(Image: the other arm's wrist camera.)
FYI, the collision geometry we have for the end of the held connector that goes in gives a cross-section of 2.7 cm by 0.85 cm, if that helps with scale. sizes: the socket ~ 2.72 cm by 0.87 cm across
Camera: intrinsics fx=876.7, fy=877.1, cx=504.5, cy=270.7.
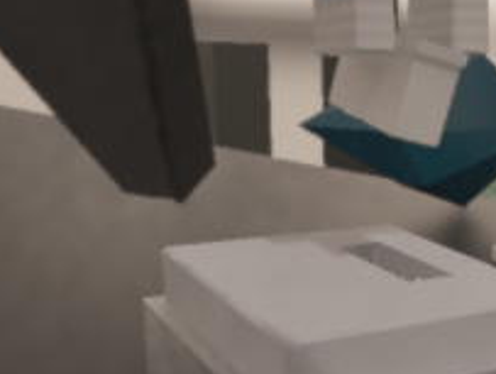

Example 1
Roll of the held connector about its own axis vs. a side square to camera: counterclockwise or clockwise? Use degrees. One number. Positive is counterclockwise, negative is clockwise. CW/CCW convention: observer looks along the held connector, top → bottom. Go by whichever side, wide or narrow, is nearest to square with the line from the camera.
+27
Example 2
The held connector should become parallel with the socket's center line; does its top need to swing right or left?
left
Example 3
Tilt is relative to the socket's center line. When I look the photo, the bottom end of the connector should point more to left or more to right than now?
right
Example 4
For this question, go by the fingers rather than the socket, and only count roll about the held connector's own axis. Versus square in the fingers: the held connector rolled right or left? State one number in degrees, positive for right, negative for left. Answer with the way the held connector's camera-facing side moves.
-1
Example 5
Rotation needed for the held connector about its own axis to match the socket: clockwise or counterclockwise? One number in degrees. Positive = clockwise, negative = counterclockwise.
-1
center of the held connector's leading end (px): (379, 123)
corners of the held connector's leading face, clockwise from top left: (327, 102), (369, 113), (436, 147), (391, 136)
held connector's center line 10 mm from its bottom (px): (395, 67)
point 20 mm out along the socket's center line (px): (393, 145)
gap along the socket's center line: 23.1 mm
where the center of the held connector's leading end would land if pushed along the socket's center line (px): (379, 254)
